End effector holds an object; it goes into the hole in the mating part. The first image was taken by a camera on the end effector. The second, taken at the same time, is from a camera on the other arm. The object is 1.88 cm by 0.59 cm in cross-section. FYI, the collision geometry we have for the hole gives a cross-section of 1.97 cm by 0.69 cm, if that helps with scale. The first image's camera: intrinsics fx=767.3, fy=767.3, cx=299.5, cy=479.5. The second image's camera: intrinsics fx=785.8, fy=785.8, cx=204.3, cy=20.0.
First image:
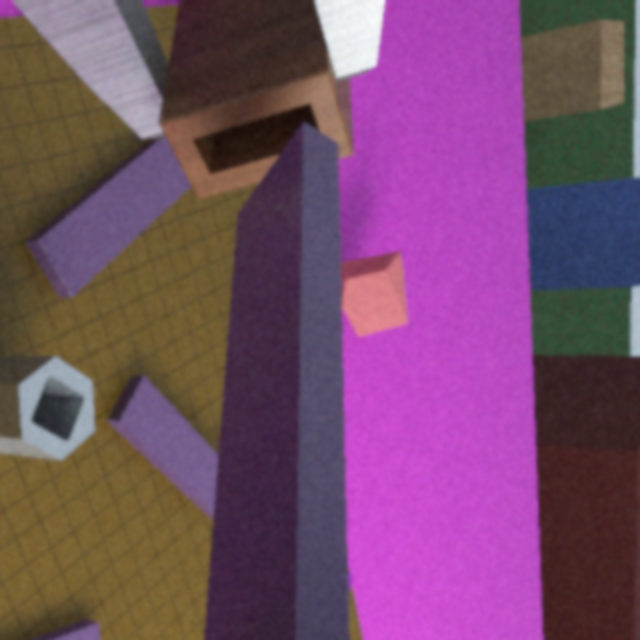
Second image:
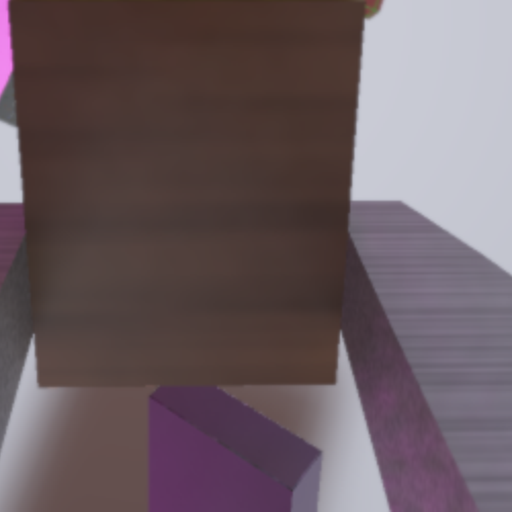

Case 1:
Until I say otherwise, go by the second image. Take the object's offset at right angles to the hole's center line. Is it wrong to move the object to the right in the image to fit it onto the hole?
Yes
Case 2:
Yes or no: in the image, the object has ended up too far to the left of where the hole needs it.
No
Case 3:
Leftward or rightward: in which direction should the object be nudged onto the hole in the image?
Leftward
